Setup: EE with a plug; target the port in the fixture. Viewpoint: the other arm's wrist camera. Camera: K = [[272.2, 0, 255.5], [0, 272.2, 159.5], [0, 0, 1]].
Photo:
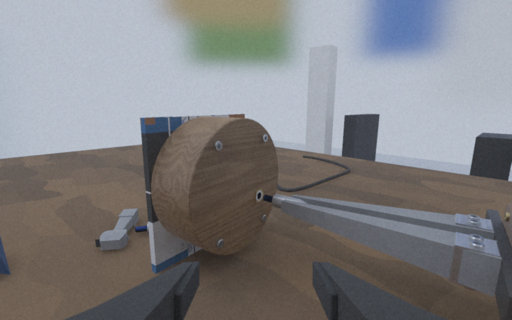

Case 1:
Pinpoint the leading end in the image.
[264, 197]
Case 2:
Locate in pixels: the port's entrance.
[259, 195]
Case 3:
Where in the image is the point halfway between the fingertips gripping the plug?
[286, 202]
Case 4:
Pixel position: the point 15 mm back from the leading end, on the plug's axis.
[279, 201]
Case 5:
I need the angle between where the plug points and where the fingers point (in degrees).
0°
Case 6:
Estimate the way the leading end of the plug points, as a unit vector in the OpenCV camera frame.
[-0.81, -0.13, 0.58]
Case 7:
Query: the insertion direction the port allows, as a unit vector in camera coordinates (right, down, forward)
[-0.81, -0.13, 0.58]
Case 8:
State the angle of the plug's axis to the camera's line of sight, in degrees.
58°
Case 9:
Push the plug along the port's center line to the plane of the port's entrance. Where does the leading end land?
[261, 196]
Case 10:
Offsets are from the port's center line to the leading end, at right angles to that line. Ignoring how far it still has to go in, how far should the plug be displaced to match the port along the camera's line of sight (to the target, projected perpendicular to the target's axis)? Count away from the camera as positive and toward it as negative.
-3.9 mm
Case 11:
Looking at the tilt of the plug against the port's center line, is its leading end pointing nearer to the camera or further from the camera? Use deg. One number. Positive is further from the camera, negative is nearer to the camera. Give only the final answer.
0
